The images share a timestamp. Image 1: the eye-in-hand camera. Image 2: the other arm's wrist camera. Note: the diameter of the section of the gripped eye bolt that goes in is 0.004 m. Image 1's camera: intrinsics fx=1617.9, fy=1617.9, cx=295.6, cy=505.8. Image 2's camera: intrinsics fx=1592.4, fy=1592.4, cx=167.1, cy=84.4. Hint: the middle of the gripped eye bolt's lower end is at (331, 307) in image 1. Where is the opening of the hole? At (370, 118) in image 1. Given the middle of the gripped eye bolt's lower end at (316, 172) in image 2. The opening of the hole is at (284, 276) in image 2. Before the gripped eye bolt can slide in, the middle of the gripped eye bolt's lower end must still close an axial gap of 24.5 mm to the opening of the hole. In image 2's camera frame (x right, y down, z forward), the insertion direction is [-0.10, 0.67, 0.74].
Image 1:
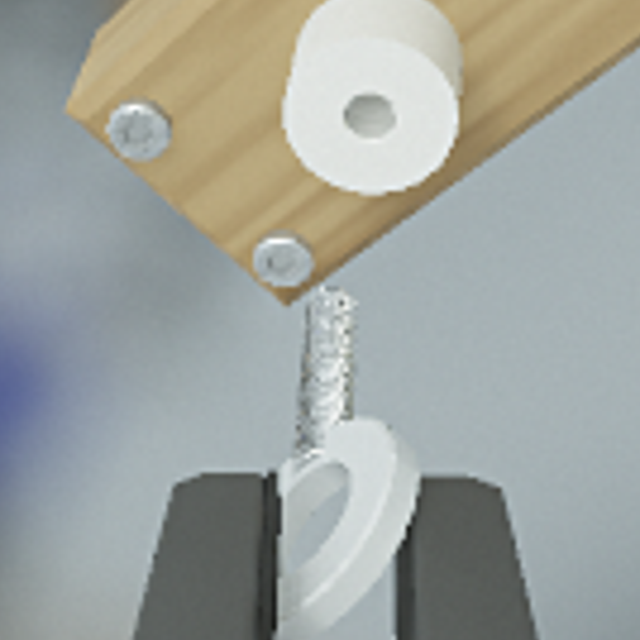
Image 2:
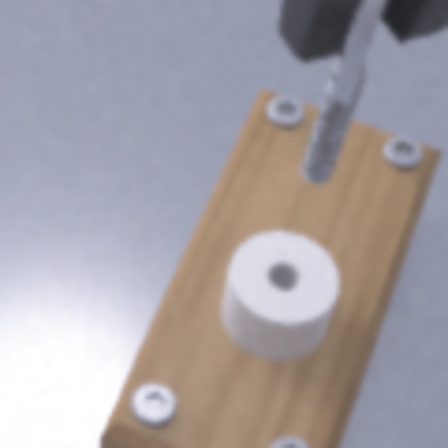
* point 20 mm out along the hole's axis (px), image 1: (347, 254)
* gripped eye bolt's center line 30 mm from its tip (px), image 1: (313, 601)
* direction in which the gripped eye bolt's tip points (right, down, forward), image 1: [0.05, -0.69, 0.73]
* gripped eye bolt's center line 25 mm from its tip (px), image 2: (365, 26)
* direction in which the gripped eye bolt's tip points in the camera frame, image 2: [-0.15, 0.69, 0.71]
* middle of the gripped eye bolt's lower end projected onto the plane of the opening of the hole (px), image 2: (285, 287)
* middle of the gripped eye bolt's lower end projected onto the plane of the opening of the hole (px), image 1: (360, 135)
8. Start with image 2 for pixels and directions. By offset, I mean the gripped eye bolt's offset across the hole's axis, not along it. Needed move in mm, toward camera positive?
-1.8 mm
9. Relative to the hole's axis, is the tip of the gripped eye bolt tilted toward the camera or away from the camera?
toward
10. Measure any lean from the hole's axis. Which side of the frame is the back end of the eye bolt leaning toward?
Right
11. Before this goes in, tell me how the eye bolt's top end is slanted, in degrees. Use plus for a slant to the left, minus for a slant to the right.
-2.5°
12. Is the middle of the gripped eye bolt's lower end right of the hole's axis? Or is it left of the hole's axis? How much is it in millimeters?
right, 0.5 mm
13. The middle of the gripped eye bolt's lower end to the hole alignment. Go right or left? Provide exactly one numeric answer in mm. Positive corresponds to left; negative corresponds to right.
0.5
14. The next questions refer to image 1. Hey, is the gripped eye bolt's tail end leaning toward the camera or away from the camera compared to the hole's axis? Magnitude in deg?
toward, 0.9°
